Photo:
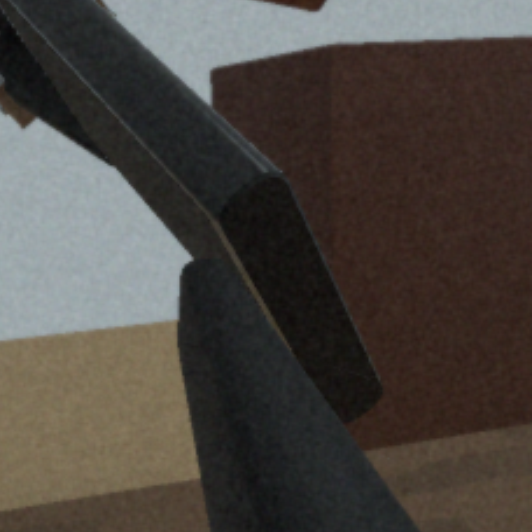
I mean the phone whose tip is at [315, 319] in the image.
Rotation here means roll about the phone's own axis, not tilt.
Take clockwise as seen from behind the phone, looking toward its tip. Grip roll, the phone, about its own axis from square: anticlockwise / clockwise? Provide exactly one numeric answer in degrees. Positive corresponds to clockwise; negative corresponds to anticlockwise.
-5
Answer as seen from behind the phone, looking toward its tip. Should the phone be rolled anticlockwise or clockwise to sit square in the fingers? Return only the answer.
Clockwise
